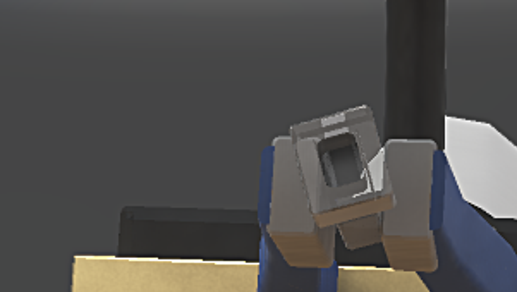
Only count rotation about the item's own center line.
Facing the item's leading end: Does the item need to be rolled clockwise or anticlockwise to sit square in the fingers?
Clockwise
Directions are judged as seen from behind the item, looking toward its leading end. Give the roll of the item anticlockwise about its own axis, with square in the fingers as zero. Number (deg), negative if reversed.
-17
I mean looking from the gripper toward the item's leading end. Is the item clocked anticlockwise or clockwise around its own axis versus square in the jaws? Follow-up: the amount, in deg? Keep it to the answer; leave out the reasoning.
17° clockwise
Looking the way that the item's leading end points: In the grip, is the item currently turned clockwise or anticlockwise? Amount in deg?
17° clockwise
